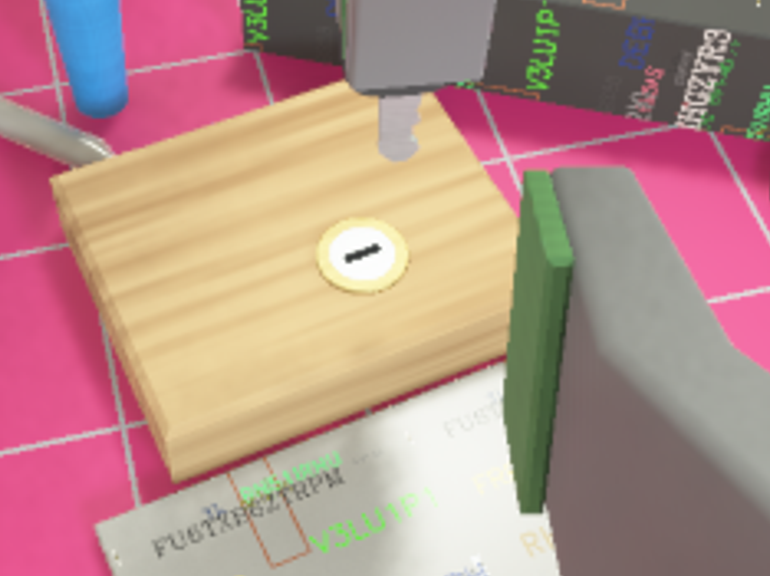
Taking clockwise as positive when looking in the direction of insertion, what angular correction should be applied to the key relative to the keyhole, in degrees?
-18°
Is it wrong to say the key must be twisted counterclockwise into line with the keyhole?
No
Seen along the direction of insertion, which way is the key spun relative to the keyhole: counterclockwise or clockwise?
It's spun clockwise.
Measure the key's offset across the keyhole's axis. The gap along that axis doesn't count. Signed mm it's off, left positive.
-6 mm
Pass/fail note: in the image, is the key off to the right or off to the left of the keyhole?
Off to the right
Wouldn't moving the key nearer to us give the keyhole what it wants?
No
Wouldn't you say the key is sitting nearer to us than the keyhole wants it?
Yes
